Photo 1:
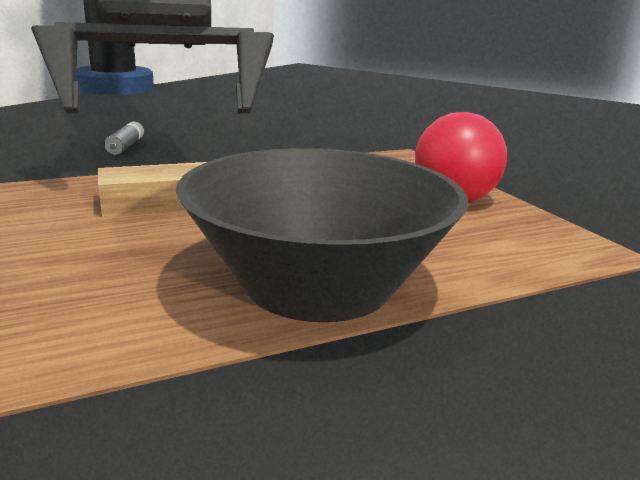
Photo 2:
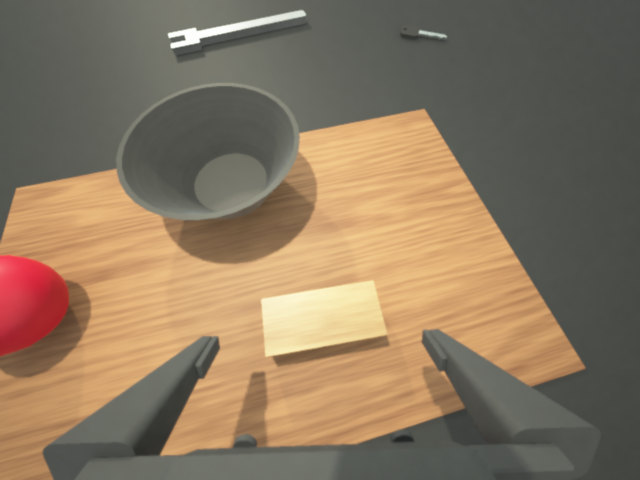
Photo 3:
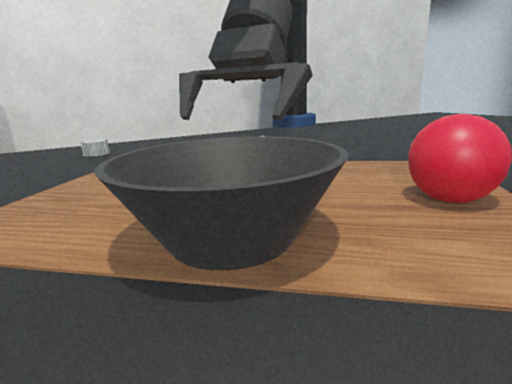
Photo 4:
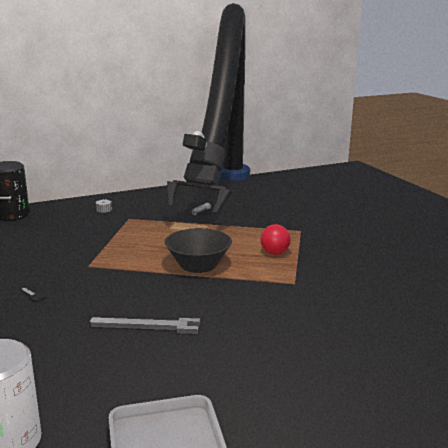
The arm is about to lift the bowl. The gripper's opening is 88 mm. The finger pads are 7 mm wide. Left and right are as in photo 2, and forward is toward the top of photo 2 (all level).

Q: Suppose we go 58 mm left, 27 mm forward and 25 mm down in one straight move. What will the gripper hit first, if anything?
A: Nothing
